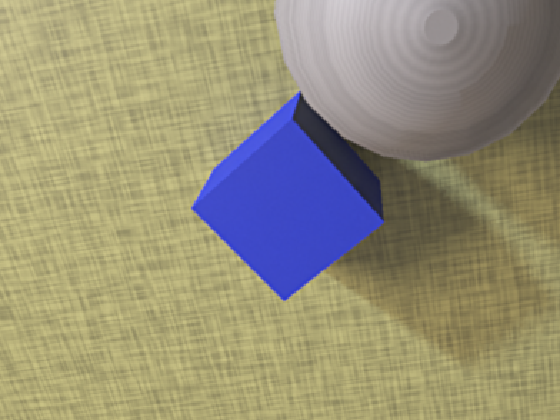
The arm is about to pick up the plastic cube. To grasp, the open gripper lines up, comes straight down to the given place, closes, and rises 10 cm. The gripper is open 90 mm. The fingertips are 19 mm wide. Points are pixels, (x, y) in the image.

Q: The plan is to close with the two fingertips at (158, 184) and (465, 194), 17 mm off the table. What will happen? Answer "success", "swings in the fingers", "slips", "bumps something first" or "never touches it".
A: success
